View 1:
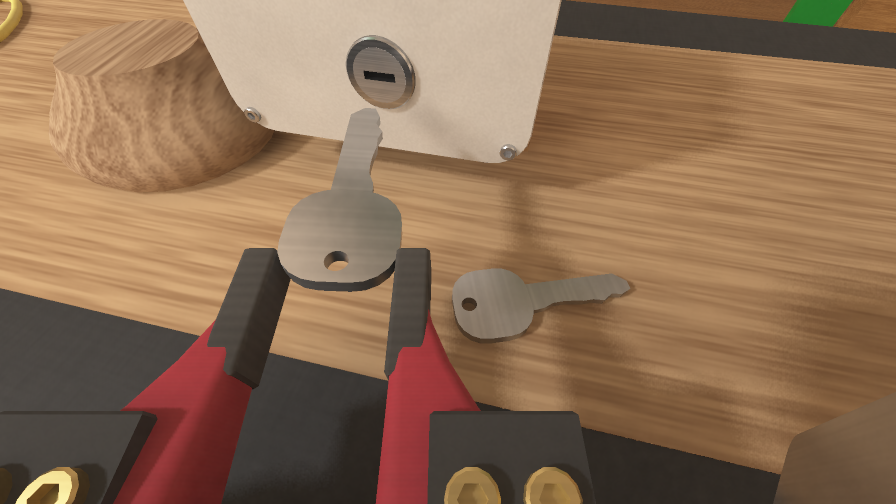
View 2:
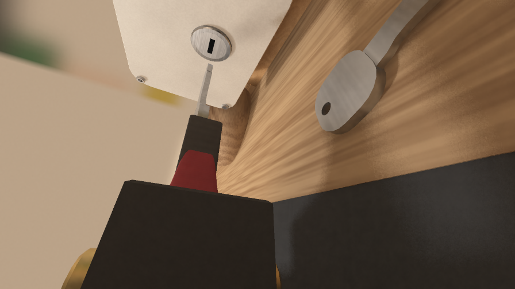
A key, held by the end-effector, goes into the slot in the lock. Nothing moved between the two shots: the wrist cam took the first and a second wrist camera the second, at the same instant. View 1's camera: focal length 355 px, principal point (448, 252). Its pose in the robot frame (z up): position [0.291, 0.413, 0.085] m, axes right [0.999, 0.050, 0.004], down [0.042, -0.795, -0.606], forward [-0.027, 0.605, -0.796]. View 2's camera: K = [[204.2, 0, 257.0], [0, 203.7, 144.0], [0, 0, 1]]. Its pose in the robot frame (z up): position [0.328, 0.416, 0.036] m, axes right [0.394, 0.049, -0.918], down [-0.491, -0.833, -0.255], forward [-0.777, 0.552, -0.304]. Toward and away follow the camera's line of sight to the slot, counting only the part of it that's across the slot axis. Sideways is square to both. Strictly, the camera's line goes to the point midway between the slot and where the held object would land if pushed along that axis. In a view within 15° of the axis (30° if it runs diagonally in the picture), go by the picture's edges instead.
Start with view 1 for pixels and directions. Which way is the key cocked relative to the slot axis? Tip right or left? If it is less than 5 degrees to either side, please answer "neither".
left
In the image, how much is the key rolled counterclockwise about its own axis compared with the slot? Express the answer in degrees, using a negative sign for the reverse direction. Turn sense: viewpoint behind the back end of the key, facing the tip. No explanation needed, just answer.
-5
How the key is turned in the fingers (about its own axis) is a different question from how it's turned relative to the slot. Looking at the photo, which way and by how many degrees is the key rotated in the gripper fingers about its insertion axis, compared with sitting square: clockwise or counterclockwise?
clockwise, 5°
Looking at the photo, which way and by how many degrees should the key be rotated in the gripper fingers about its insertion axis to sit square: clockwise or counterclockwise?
counterclockwise, 5°
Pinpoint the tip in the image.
(370, 111)
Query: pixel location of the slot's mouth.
(379, 76)
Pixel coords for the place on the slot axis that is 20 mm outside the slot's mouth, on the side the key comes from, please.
(349, 119)
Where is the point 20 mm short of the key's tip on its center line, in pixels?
(358, 168)
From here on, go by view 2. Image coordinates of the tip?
(209, 66)
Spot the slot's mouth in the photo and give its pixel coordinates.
(211, 46)
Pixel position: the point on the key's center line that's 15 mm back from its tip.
(204, 89)
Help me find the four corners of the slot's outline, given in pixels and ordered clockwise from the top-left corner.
(210, 38), (215, 40), (211, 54), (207, 52)
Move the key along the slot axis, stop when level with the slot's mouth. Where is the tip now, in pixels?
(216, 44)
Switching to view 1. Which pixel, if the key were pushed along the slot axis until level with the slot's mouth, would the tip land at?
(388, 84)
